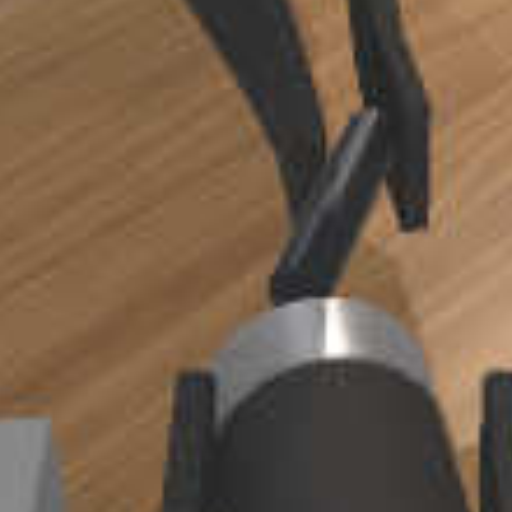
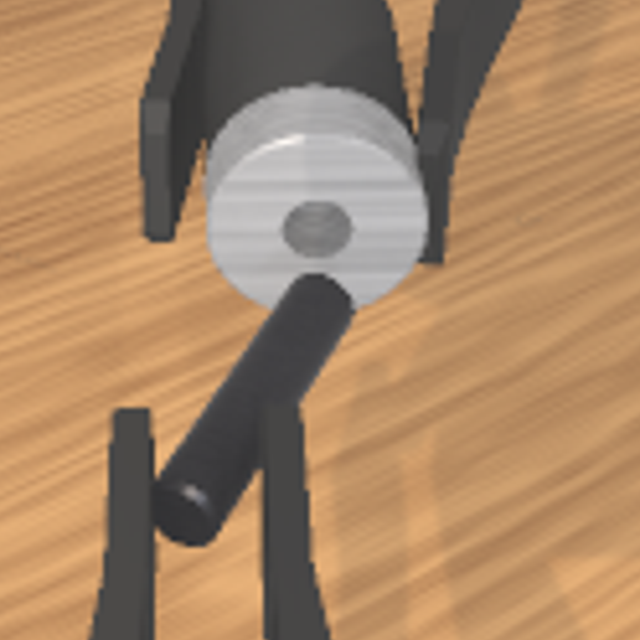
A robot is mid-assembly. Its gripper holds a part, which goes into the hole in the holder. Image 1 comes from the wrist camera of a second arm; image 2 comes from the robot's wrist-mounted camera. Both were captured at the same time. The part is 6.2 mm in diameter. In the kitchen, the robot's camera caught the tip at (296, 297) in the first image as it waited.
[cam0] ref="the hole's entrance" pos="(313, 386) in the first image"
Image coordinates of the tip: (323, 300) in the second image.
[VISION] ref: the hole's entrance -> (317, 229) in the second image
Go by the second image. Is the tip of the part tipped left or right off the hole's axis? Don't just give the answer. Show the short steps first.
Tip at (323, 300)
20 mm back along its center line: (228, 442)
If it were straight, that would be at (338, 459)
The difference has a component of 107.8 px left
At about 12.77 px/mm, that's 107.8 / 12.77 = 8.4 mm
Its tail end leans asin(8.4 / 20) = 25° that way, so its tip points right
Answer: right

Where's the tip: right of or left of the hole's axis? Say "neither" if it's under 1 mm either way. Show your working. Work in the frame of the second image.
Tip at (323, 300), hole at (317, 229)
Gap along the axis ≈ 11.6 mm
Pushed straight in, it lands at (316, 220)
Its miss has a component of 0.3 px left
Scale that way ≈ 10.95 px/mm
Offset = 0.3 / 10.95 = 0.0 mm
Answer: neither

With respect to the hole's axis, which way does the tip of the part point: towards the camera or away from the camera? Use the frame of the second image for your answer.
away

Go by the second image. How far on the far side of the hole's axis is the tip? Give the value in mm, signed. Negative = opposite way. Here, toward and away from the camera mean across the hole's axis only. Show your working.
The second image: tip at (323, 300), hole at (317, 229)
The first image: tip at (296, 297), hole at (313, 386)
Let g be the gap along the axis, d the offset away from the second image's camera, and s the offset to the right in the second image
s ≈ 0.0 mm
In the second image it looks 6.0 mm out along the axis: 0.59 g + 0.81 d = 6.0
In the first image it looks 8.4 mm out along the axis: 0.66 g - 0.73 d + 0.19 s = 8.4
Solving: g = 11.6 mm, d = -1.0 mm
Answer: -1.0
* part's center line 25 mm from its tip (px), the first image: (364, 152)
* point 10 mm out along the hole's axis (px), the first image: (297, 316)
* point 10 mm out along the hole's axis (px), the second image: (323, 297)
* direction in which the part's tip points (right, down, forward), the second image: [0.40, -0.40, 0.82]
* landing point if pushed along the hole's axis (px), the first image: (314, 377)

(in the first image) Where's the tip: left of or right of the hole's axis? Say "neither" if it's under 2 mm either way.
neither

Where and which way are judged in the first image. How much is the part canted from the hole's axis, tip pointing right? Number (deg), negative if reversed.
-25

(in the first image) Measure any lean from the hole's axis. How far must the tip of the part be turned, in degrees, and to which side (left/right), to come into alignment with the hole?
25 degrees, right
